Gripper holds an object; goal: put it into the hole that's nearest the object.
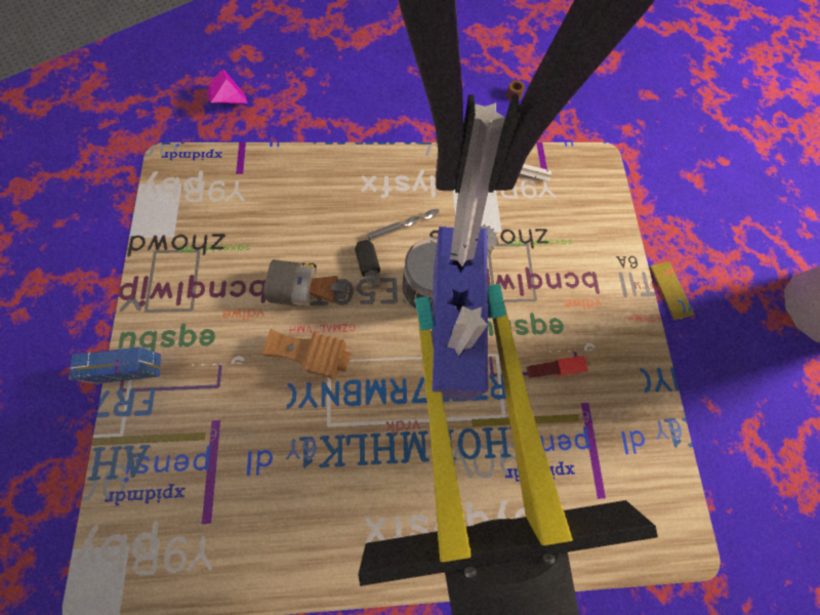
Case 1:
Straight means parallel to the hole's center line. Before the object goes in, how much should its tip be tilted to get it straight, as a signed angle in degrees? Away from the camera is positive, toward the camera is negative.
+8.3°

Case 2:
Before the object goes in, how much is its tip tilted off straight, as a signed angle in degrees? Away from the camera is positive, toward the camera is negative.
-8.3°

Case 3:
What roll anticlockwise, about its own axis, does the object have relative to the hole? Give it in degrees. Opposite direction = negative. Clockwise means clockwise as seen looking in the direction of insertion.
+2.9

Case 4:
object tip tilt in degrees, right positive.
3.3

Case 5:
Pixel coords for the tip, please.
(461, 255)

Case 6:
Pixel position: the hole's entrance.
(460, 260)

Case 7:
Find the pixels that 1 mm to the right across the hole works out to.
2.2

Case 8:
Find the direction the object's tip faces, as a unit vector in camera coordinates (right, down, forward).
[0.02, 0.44, 0.90]

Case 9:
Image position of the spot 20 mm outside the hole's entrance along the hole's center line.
(466, 240)

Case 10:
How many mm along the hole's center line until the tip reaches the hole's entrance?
4 mm

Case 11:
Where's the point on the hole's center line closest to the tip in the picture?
(461, 256)

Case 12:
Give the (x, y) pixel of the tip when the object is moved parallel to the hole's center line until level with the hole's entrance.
(460, 259)

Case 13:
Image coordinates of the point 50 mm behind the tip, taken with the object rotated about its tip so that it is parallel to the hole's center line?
(479, 192)
